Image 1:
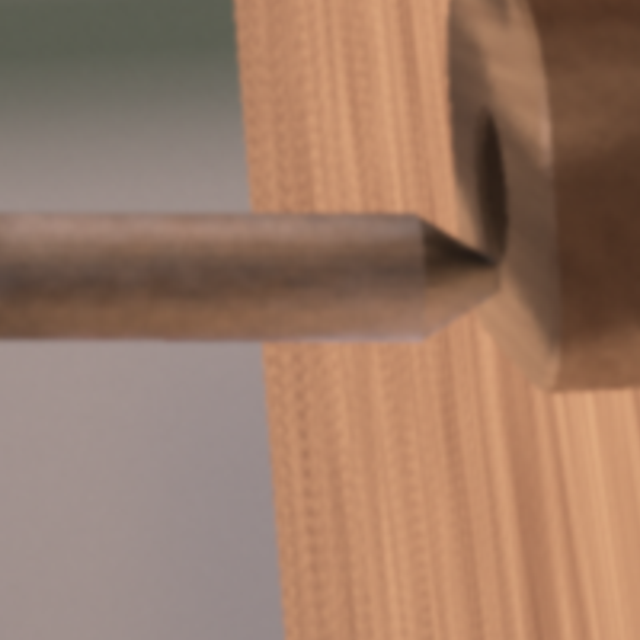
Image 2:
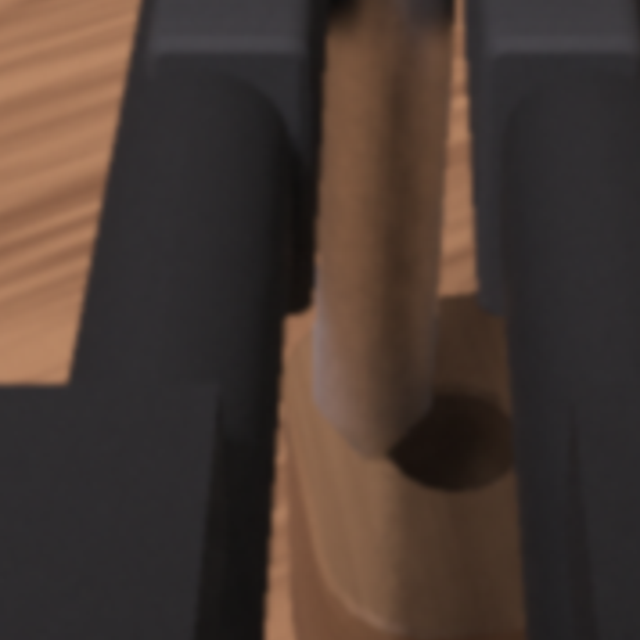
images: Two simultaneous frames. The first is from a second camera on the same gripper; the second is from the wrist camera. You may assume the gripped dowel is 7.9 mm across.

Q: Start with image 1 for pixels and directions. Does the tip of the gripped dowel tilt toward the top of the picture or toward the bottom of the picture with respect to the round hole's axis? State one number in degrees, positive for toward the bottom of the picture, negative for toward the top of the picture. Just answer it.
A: 3
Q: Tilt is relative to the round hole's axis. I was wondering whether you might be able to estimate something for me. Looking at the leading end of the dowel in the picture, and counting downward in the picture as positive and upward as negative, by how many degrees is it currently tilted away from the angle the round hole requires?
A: +3°
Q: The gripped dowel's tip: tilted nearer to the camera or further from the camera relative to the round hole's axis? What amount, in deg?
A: nearer, 2°
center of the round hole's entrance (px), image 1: (490, 184)
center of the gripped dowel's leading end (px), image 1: (494, 277)
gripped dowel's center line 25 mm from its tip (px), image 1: (95, 276)
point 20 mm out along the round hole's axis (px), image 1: (173, 202)
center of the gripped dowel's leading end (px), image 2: (370, 447)
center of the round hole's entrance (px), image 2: (453, 436)
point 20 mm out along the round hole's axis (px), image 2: (457, 202)
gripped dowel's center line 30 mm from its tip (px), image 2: (388, 68)
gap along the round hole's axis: 0.2 mm
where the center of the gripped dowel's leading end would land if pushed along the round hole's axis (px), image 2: (370, 450)
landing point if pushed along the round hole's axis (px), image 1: (497, 277)
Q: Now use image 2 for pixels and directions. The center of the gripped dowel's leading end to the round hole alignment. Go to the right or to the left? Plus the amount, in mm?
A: right, 5.6 mm
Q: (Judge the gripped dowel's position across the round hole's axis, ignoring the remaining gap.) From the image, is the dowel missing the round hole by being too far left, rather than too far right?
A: Yes
